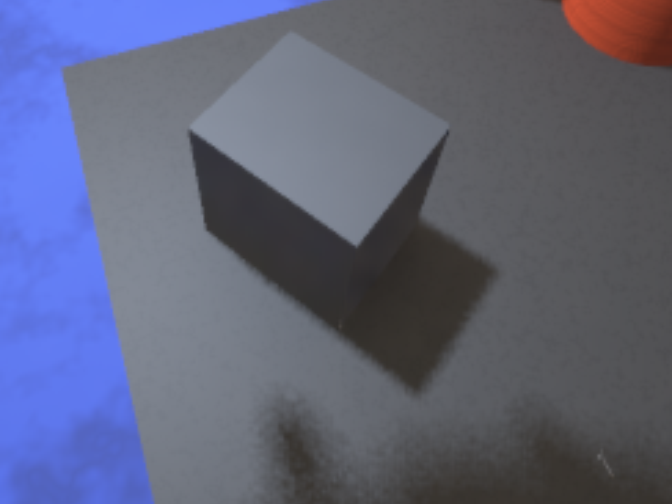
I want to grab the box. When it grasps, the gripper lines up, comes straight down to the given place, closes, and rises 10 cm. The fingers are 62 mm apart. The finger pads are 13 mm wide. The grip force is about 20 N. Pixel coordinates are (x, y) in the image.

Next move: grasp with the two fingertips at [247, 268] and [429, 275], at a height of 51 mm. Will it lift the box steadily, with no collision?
No.
